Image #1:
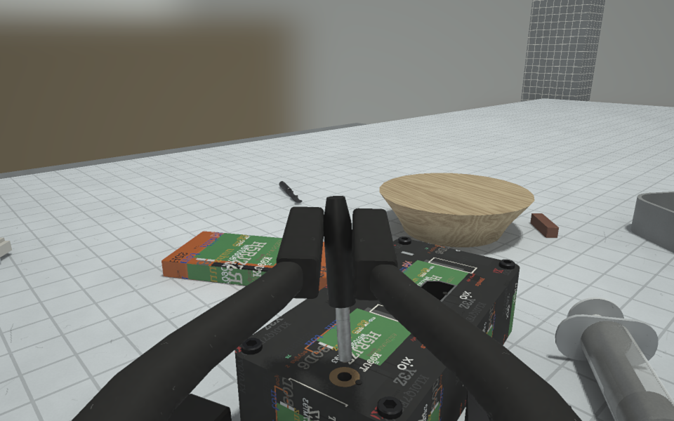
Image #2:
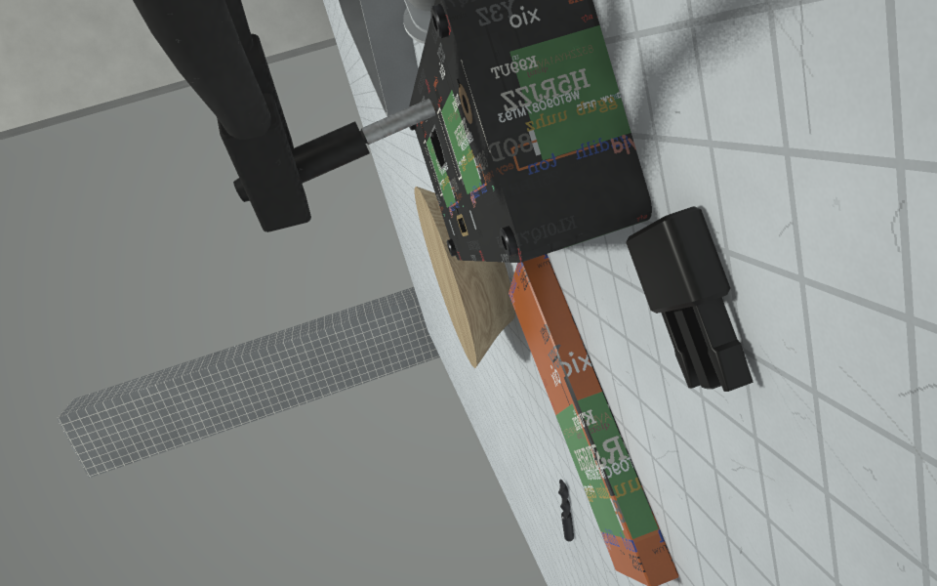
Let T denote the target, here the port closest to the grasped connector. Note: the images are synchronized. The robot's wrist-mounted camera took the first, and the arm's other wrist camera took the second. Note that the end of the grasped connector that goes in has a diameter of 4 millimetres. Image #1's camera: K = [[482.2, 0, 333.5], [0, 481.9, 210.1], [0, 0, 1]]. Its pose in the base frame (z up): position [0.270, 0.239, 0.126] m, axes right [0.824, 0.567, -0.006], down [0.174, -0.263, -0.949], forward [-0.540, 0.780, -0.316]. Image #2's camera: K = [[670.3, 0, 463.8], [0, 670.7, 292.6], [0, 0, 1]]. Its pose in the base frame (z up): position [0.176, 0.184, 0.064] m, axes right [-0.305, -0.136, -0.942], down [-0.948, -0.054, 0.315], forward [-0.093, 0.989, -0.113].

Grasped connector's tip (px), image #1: [345, 360]
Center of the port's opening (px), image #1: [344, 376]
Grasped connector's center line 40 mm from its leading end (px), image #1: [337, 227]
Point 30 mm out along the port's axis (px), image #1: [344, 287]
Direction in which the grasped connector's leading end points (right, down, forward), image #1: [0.06, 0.98, 0.21]
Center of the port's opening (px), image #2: [465, 104]
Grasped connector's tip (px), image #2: [434, 105]
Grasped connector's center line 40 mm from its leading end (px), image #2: [273, 176]
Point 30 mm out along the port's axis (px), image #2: [341, 141]
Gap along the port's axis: 7.3 mm
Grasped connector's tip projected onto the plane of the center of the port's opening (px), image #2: [464, 96]
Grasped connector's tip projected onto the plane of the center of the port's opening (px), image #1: [345, 381]
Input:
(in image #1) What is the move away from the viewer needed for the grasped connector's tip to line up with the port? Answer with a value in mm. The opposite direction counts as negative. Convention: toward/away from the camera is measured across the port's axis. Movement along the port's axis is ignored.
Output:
2.0
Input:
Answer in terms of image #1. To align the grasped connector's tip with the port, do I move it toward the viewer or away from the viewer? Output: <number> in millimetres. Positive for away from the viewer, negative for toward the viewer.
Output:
2.0
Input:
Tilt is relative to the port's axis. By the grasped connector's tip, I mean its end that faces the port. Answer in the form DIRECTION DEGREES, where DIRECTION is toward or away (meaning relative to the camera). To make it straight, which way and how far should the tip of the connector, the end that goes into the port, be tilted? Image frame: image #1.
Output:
away 6
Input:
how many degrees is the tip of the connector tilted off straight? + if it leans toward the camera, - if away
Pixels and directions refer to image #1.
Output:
+6°
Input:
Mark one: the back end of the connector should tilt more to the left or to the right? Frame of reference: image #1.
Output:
right
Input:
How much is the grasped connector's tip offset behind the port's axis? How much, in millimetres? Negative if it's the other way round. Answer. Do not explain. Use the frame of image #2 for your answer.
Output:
-1.3
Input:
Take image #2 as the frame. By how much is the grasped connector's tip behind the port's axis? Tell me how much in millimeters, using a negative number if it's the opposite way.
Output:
-1.3
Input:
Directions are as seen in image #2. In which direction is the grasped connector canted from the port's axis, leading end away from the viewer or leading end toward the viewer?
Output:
Toward
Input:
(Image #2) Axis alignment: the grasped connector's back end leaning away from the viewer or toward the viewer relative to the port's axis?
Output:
Away
